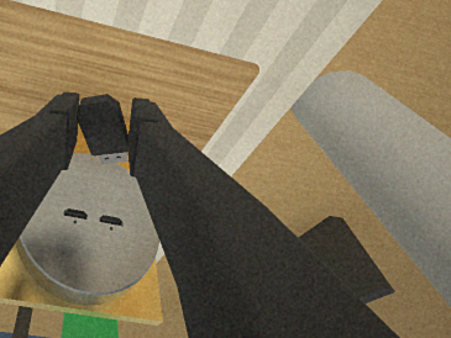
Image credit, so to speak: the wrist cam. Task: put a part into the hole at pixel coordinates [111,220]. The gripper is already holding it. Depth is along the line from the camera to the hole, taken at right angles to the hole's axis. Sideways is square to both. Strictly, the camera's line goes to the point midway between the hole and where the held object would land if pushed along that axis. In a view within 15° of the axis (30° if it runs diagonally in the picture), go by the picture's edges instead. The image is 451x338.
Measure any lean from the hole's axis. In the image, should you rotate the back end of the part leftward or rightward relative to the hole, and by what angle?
Rightward, 28°
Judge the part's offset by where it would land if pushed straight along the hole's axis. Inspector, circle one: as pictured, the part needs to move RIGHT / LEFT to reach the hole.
Right
